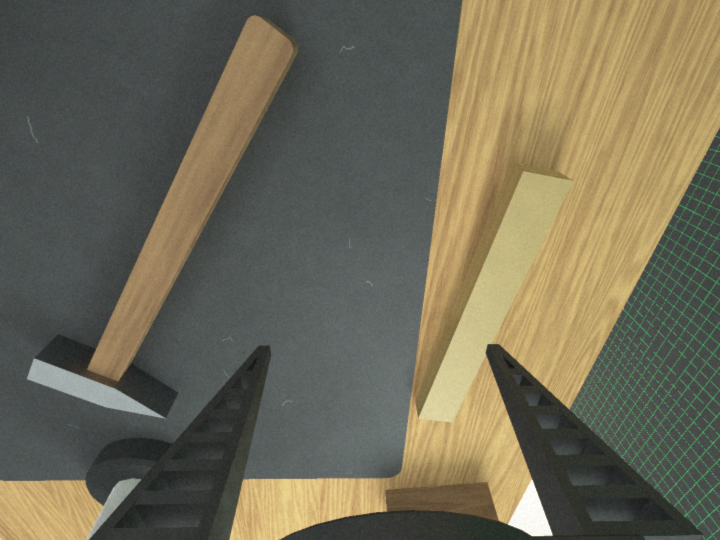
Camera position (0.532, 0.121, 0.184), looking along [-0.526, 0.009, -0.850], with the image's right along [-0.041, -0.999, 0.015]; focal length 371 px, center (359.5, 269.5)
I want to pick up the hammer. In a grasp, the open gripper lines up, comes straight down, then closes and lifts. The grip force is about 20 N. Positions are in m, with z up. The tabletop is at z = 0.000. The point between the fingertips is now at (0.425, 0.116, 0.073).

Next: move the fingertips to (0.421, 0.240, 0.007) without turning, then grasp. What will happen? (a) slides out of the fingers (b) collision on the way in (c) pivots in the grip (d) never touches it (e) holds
c
